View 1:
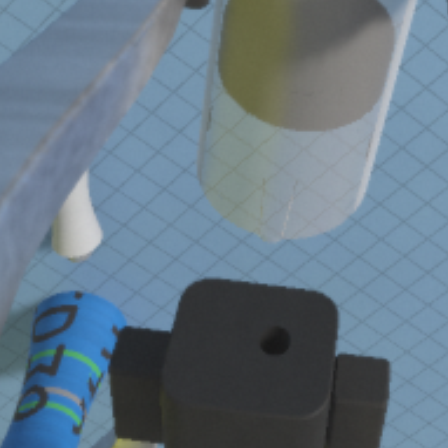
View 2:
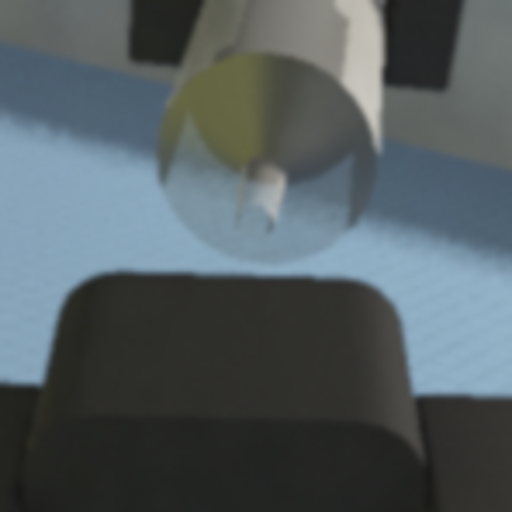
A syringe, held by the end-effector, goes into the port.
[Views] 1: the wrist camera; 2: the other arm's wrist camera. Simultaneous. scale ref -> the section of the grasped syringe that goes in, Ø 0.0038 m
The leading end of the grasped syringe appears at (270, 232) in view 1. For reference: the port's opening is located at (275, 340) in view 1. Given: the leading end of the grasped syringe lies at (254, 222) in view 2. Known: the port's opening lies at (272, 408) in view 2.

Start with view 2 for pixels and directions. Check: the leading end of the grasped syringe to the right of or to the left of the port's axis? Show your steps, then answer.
Tip at (254, 222), port at (272, 408)
Gap along the axis ≈ 25.7 mm
Pushed straight in, it lands at (253, 389)
Its miss has a component of 18.5 px to the left
Scale that way ≈ 14.72 px/mm
Offset = 18.5 / 14.72 = 1.3 mm
=> left
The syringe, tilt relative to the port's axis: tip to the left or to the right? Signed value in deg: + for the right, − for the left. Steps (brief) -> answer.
Tip at (254, 222)
50 mm back along its center line: (292, 27)
If it were straight, that would be at (256, 20)
The difference has a component of 36.7 px to the right
At about 9.15 px/mm, that's 36.7 / 9.15 = 4.0 mm
Its rear end leans asin(4.0 / 50) = 5° that way, so its tip points to the left
=> -5
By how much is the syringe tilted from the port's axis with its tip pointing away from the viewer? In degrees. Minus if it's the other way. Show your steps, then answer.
Tip at (254, 222)
50 mm back along its center line: (292, 27)
If it were straight, that would be at (256, 20)
The difference has a component of 6.6 px away from the viewer
At about 9.17 px/mm, that's 6.6 / 9.17 = 0.7 mm
Its rear end leans asin(0.7 / 50) = 1° that way, so its tip points toward the viewer
=> -1
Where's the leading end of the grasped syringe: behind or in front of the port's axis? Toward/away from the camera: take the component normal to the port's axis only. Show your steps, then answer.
View 2: tip at (254, 222), port at (272, 408)
View 1: tip at (270, 232), port at (275, 340)
Let g be the gap along the axis, d the offset away from view 2's camera, and s the offset to the right in view 2
s ≈ -1.3 mm
In view 2 it looks 15.1 mm out along the axis: 0.54 g - 0.84 d - 0.01 s = 15.1
In view 1 it looks 12.0 mm out along the axis: 0.51 g + 0.85 d - 0.11 s = 12.0
Solving: g = 25.7 mm, d = -1.5 mm
=> in front
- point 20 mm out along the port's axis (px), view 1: (281, 252)
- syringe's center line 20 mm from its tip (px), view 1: (292, 120)
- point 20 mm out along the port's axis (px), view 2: (270, 271)
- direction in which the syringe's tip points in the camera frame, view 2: [-0.07, 0.57, -0.82]
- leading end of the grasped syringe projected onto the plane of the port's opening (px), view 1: (263, 349)
